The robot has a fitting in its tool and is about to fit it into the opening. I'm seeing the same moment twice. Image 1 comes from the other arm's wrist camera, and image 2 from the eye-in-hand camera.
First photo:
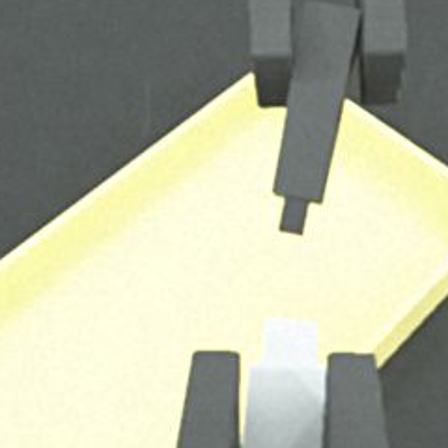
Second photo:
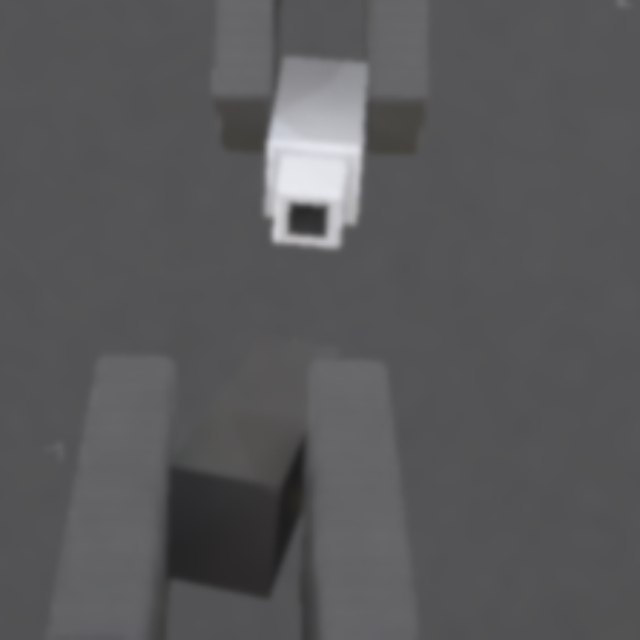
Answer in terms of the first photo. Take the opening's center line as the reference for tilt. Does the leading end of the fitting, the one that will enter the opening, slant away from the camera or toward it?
away
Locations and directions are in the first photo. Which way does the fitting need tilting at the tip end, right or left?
Right
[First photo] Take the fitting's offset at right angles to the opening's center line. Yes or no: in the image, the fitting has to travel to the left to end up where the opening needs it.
No
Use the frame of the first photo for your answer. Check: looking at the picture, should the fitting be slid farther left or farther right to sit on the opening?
Farther right
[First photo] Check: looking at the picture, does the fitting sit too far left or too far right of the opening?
Too far left
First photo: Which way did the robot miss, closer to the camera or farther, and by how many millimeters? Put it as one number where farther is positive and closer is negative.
+4.7 mm
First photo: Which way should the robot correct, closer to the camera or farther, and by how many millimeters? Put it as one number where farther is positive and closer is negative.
-4.7 mm
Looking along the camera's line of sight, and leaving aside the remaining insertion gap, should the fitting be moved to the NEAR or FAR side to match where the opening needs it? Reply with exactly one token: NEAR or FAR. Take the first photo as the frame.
NEAR
